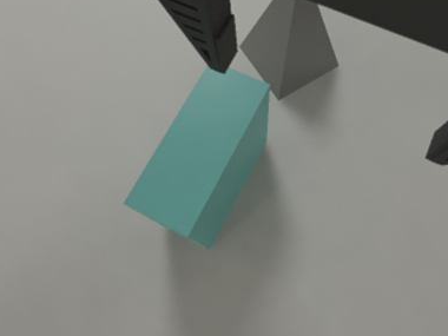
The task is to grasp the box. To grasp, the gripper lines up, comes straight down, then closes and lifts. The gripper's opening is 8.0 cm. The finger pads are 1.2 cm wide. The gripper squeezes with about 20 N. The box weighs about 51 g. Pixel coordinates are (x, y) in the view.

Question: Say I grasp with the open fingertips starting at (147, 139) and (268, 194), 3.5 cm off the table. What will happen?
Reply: It's held firmly, and lifts cleanly.
